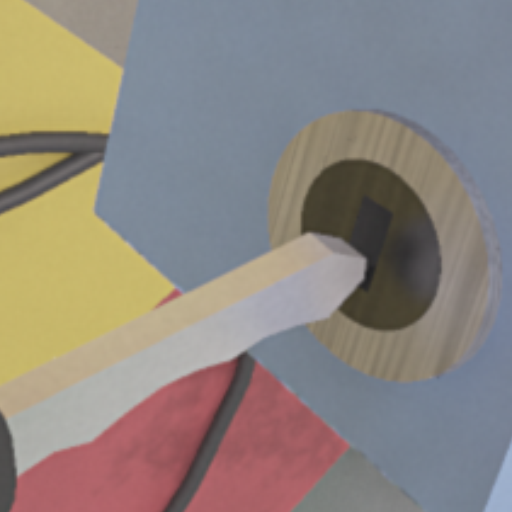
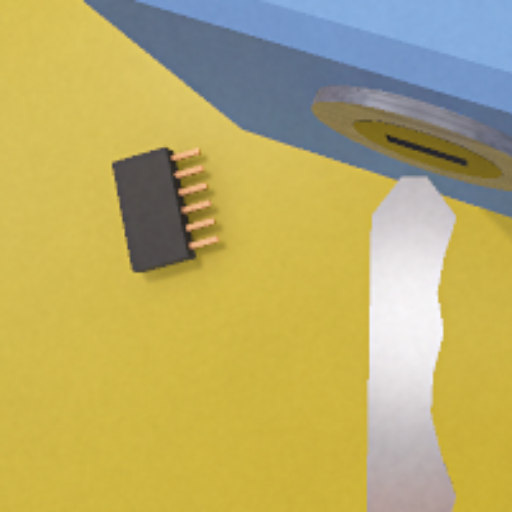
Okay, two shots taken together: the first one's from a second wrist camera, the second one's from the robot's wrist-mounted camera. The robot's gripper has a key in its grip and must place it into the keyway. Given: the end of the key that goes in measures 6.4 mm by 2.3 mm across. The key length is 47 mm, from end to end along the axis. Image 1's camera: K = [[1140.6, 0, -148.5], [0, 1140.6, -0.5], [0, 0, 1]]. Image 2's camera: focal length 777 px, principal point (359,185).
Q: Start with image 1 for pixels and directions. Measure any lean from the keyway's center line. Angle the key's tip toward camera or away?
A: away
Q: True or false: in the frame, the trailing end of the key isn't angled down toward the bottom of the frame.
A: False
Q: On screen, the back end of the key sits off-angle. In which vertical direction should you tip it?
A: Up
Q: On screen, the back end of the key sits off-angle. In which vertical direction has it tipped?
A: Down
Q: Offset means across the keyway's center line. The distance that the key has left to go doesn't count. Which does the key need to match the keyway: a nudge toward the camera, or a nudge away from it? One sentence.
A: It needs a nudge away from the camera.
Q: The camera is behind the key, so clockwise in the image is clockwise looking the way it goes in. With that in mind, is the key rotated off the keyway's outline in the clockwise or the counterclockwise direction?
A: It's rotated off in the clockwise direction.
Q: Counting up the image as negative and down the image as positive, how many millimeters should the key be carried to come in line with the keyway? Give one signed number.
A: -0.8 mm
